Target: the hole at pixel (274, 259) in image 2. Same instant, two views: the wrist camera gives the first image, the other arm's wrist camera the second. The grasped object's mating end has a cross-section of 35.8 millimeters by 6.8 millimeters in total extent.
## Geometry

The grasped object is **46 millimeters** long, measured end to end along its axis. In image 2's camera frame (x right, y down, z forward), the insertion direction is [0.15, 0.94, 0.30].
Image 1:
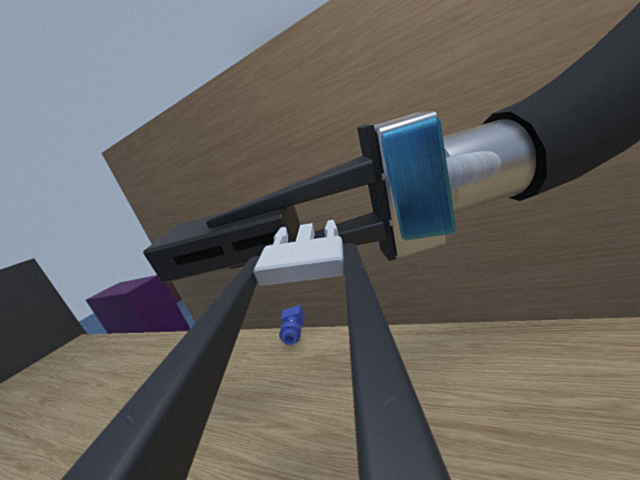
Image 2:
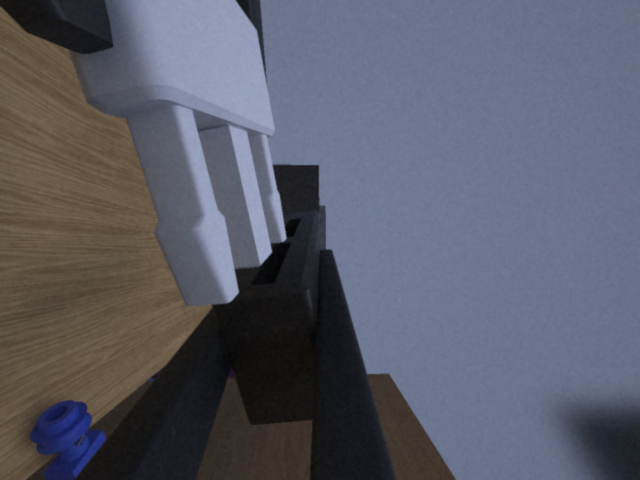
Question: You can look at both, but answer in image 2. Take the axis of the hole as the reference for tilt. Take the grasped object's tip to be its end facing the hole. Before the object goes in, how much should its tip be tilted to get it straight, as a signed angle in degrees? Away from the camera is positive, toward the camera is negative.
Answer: +2°

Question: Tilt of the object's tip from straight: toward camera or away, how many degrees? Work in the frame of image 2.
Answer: Toward, 2°

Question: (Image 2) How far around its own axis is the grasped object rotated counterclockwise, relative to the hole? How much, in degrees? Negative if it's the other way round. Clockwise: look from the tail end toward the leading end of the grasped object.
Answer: -5

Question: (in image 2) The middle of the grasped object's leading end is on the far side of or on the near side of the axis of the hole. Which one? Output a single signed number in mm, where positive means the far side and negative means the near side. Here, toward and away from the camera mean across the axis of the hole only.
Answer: -36

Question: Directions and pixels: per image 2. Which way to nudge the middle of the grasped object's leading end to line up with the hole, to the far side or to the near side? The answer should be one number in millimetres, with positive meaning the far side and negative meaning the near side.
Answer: +36

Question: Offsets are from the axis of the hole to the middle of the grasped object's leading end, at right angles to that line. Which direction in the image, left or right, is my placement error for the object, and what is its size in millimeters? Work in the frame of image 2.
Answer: Left, 6 mm

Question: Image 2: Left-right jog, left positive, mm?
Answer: -6 mm
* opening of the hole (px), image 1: (258, 241)
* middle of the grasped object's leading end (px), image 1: (307, 229)
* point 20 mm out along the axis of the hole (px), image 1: (250, 255)
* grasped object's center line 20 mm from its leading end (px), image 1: (304, 244)
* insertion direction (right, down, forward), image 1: [0.00, -0.43, 0.90]
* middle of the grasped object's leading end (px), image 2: (250, 262)
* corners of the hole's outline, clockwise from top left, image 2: (274, 244), (291, 241), (274, 282), (249, 286)
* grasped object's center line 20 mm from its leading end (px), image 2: (225, 155)
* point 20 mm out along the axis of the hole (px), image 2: (262, 203)
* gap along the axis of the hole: 14 mm
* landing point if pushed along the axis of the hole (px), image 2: (265, 322)
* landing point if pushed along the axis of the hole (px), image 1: (308, 220)

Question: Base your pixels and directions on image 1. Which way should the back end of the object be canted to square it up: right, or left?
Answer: It should be canted right.

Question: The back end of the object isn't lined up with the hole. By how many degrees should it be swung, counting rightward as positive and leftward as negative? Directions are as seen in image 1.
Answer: +2°
